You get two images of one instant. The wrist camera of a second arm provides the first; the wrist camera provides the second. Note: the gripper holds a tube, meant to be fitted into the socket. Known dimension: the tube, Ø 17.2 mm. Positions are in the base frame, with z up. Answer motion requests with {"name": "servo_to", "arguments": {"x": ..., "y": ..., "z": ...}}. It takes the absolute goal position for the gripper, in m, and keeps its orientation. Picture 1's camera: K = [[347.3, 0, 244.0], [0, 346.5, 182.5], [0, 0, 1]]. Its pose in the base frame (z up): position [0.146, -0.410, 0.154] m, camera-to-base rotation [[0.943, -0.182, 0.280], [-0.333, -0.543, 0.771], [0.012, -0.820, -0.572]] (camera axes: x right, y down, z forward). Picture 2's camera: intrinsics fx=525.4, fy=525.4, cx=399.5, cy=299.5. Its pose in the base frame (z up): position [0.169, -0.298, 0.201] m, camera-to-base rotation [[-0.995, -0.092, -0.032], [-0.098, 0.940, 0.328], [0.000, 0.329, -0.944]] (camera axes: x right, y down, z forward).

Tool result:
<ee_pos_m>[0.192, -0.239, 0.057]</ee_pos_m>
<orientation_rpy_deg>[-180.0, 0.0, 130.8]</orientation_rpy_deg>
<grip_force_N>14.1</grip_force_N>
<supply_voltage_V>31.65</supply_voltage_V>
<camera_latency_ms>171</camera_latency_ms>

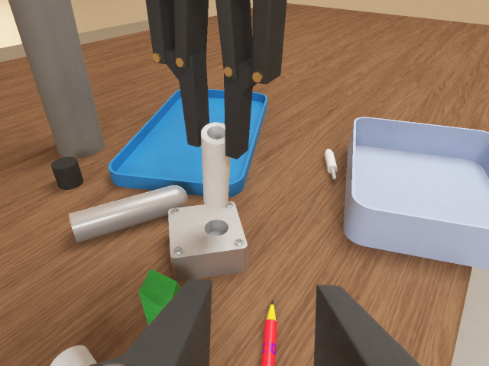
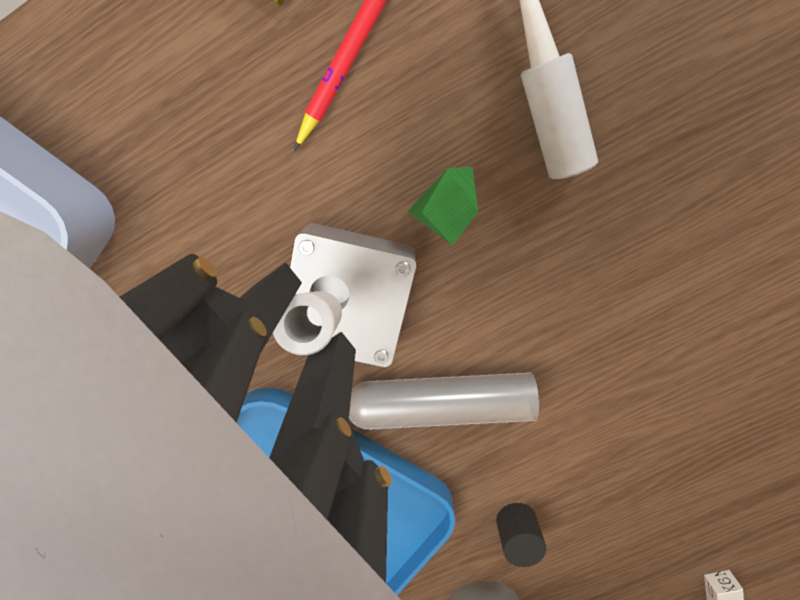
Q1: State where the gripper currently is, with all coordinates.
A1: [0.192, -0.239, 0.057]
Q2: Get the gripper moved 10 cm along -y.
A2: {"name": "servo_to", "arguments": {"x": 0.192, "y": -0.339, "z": 0.057}}
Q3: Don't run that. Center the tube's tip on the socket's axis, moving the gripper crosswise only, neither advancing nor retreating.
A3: {"name": "servo_to", "arguments": {"x": 0.192, "y": -0.237, "z": 0.057}}
